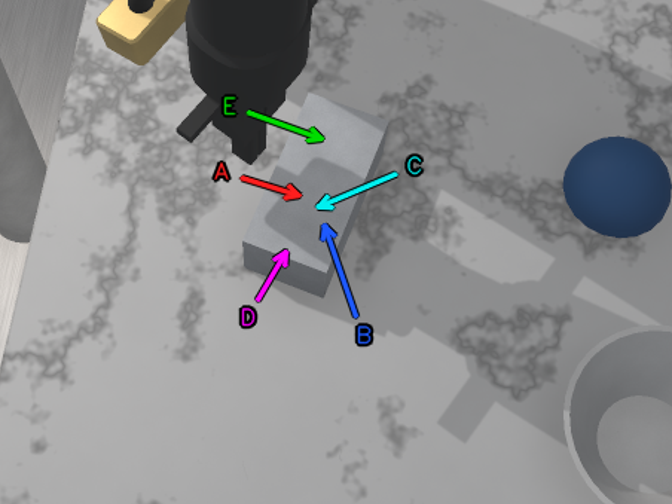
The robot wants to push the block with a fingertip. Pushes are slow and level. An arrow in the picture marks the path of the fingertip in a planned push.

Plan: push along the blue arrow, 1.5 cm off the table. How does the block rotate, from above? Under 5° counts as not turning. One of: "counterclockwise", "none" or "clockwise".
clockwise
